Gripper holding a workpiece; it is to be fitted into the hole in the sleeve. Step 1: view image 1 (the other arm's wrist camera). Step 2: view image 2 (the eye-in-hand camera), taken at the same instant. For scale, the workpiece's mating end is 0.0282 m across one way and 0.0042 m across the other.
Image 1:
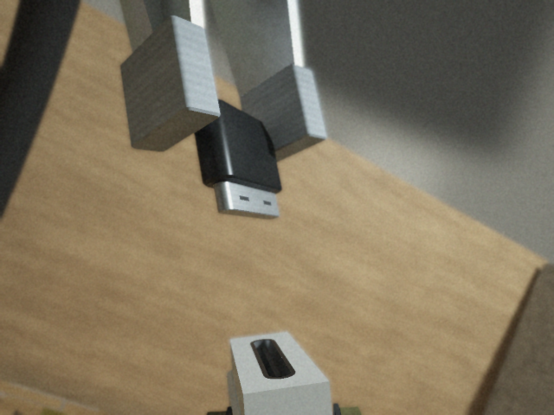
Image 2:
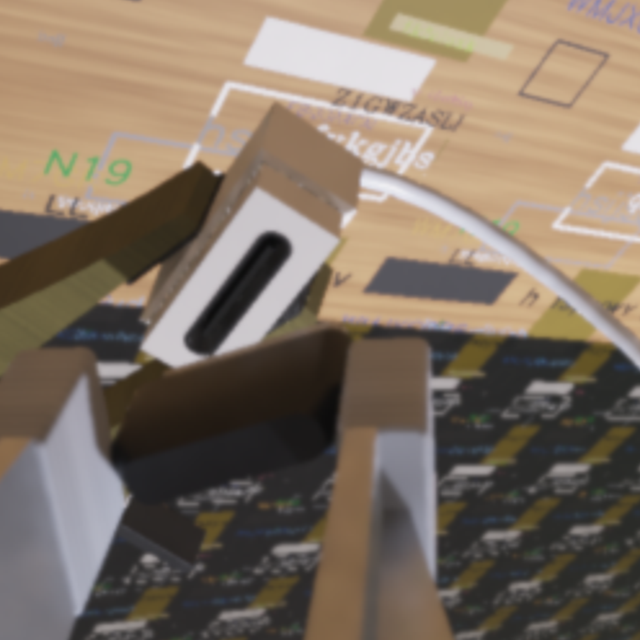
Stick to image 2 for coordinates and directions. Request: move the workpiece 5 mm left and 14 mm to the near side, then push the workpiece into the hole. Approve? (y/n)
No. That move goes the wrong way. Swing the workpiece's rear end 10° to the far side, pivoting on its leading end. Twist it 35° counterclockwise, as seen from its rear end. Shift the workpiece 5 mm left and 14 mm to the far side. Then push it straight in.
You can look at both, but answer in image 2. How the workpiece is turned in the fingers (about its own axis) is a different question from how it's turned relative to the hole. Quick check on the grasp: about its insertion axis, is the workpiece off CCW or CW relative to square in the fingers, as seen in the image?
CCW
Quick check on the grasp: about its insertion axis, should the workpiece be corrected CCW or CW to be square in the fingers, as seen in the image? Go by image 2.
CW
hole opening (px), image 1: [270, 356]
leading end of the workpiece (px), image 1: [251, 215]
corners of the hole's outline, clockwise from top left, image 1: [253, 341], [270, 339], [292, 374], [269, 378]
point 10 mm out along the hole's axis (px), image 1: [266, 311]
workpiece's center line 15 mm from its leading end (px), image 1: [241, 161]
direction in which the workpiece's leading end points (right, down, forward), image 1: [0.19, 0.96, -0.19]
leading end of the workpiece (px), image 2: [253, 356]
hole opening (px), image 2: [236, 296]
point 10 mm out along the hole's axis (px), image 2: [226, 331]
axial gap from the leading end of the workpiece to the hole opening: 32 mm
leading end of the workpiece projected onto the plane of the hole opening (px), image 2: [282, 237]
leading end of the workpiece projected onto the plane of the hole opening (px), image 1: [261, 340]
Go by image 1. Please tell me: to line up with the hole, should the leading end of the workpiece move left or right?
right
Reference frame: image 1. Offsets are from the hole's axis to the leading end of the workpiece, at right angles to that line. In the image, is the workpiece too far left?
Yes
